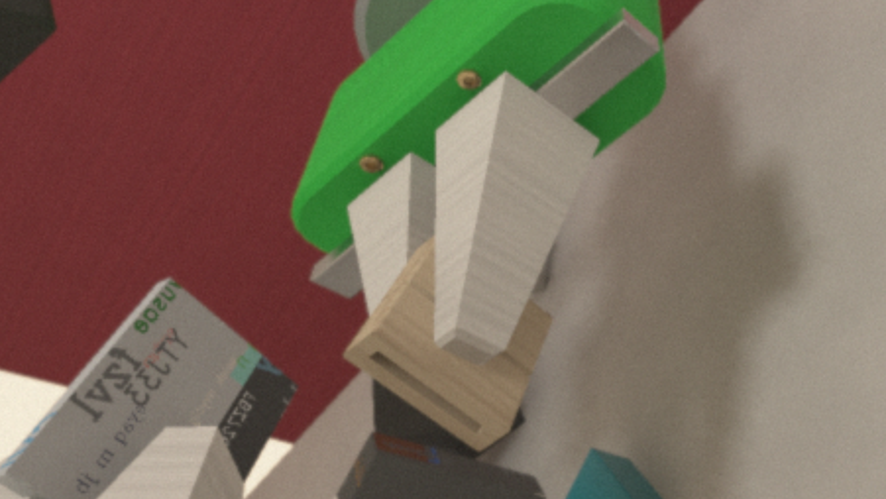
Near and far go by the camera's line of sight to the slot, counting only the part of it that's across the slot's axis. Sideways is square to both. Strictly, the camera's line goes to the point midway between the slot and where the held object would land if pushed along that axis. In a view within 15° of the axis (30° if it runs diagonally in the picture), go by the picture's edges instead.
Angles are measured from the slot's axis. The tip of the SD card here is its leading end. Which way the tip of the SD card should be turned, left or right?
It should be turned to the right.
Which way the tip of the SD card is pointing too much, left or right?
It points too much to the left.
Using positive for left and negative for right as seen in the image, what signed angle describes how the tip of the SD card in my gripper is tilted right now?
6°
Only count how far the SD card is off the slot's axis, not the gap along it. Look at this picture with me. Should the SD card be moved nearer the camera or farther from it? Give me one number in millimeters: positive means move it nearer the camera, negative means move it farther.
-13.0 mm
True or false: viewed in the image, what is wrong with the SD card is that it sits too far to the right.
False
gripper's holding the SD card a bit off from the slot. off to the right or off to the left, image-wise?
to the left
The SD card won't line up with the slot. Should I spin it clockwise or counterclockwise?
Spin it 14° counterclockwise.
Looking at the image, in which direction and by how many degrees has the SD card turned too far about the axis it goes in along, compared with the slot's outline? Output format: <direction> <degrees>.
clockwise 14
